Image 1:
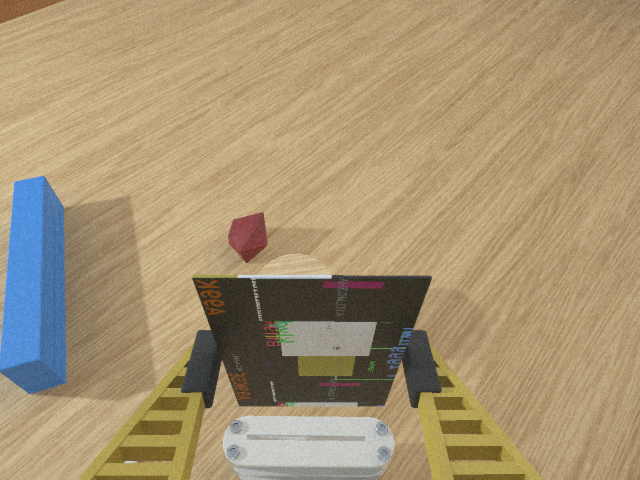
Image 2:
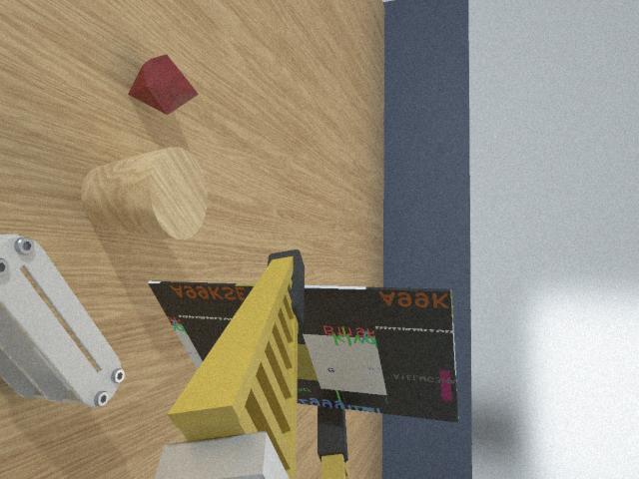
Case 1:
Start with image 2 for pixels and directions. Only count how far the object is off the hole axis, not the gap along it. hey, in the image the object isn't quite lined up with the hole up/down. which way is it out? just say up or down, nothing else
down
